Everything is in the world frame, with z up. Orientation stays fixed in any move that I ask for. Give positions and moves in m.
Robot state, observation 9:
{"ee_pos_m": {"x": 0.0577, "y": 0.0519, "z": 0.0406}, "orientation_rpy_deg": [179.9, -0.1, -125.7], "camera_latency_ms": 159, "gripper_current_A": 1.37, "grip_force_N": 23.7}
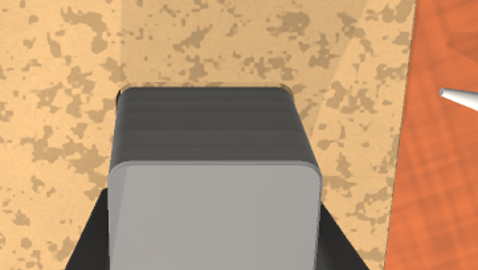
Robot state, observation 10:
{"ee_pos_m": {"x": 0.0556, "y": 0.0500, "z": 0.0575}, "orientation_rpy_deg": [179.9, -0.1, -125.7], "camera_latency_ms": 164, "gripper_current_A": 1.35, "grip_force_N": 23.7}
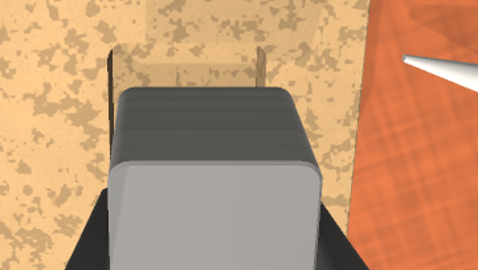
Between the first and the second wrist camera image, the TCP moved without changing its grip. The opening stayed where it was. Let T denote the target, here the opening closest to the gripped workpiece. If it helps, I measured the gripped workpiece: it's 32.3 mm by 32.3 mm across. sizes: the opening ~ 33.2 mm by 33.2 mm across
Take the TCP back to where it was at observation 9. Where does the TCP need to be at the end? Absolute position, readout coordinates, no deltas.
{"x": 0.0577, "y": 0.0519, "z": 0.0406}
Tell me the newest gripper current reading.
1.35 A
